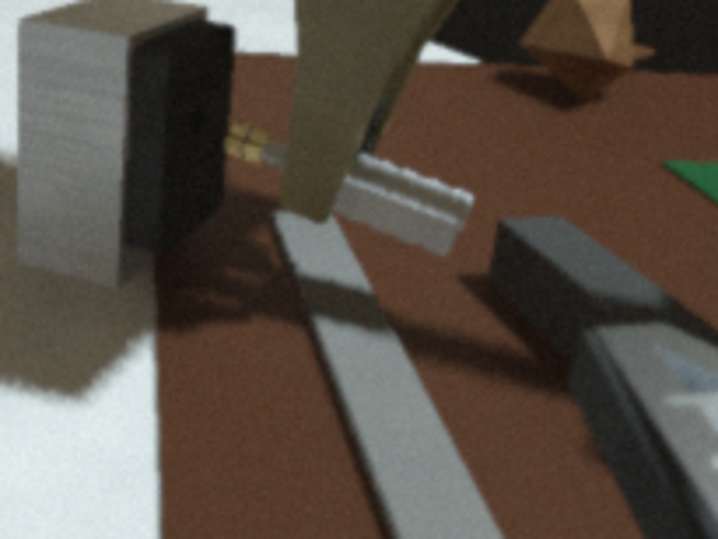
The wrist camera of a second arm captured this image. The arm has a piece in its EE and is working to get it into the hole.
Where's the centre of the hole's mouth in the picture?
(197, 118)
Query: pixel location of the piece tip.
(231, 136)
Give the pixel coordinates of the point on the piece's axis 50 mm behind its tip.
(445, 219)
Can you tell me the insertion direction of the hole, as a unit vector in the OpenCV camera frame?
[-0.91, -0.20, 0.36]
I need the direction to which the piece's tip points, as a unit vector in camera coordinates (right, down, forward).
[-0.88, -0.36, 0.30]
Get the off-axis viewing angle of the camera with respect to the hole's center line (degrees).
67.9°
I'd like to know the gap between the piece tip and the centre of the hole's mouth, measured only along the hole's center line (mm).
11.5 mm
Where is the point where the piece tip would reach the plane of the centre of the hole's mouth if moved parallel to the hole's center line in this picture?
(184, 126)
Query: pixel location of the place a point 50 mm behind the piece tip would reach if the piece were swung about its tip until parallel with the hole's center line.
(455, 181)
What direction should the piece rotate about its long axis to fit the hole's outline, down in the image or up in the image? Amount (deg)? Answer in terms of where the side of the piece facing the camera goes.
Hard to tell from this view: somewhere between 20.0° up and 31.0° down. A closer look or another angle would help.
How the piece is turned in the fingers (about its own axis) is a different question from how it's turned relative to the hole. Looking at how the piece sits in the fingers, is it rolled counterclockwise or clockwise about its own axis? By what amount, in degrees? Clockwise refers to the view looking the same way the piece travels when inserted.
Unclear from this view: probably between 44.0° clockwise and 6.0° counterclockwise. I'd look again from closer, or from another side.
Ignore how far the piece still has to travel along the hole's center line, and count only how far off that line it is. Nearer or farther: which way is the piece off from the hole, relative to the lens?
Nearer
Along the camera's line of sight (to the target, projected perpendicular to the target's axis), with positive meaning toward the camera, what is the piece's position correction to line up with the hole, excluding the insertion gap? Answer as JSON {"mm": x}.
{"mm": -6.7}
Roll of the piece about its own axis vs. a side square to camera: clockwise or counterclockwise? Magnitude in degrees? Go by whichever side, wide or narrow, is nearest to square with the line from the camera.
Can't tell exactly from this view: somewhere between 20.0° clockwise and 31.0° counterclockwise. A closer look or another angle would help.
